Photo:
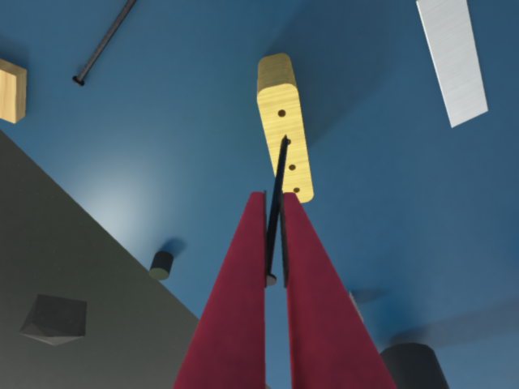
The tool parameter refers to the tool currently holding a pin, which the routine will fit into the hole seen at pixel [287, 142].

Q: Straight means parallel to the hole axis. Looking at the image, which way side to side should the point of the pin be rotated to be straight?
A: Left
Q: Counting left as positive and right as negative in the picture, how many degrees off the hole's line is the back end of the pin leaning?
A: 9°
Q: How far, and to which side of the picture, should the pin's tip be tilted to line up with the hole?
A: 9° to the left
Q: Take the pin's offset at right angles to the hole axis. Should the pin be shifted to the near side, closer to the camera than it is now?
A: No
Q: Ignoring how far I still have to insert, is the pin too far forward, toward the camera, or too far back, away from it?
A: It's too far forward.
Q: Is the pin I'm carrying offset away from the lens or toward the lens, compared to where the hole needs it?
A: It's offset toward the lens.
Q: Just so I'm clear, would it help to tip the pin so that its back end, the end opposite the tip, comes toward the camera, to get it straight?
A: Yes
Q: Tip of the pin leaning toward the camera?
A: Yes
